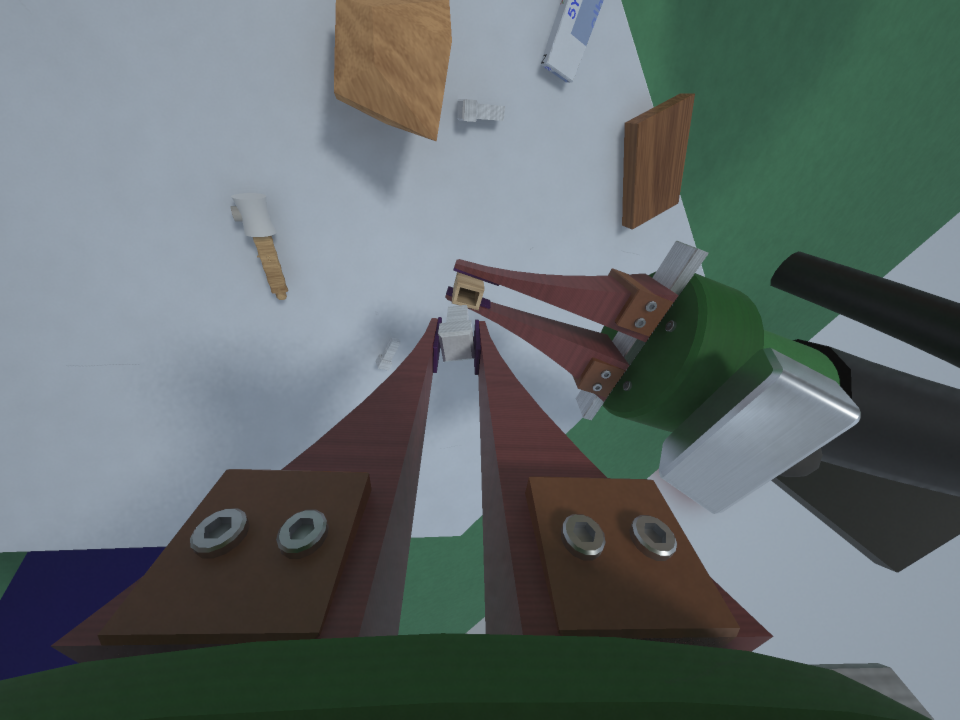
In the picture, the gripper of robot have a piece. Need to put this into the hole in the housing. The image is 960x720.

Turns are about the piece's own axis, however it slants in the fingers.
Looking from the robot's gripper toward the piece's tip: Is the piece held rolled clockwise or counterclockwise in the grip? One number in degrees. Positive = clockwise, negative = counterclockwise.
-10
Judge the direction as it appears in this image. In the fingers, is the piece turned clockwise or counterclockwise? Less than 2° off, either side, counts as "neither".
counterclockwise
